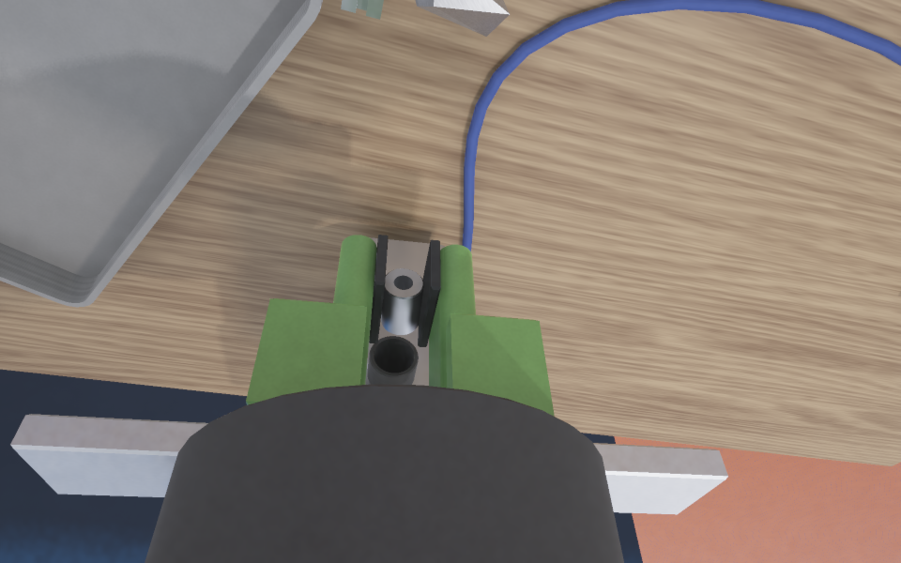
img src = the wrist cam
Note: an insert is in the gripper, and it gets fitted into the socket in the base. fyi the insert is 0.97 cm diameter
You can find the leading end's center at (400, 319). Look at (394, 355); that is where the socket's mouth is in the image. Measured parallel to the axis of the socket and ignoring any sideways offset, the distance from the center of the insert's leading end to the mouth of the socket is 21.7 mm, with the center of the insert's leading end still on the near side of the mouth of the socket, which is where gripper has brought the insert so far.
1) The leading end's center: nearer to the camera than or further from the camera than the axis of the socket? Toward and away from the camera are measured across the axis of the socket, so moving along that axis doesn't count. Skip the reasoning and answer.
Nearer

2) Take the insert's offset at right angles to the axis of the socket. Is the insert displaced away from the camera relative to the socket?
No

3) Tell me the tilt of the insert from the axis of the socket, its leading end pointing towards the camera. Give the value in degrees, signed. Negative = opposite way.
1

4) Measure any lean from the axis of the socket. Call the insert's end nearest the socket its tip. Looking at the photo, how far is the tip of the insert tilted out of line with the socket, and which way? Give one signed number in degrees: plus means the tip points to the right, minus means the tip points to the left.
3°

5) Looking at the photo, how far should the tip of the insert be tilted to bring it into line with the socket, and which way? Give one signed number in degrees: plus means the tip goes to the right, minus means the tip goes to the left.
-3°
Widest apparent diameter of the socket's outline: 41 px
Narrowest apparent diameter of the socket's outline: 34 px
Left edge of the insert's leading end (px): (381, 317)
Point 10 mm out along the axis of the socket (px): (397, 335)
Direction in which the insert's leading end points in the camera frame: [-0.12, 0.67, 0.73]
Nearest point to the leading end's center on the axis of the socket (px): (401, 309)
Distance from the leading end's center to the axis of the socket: 3 mm
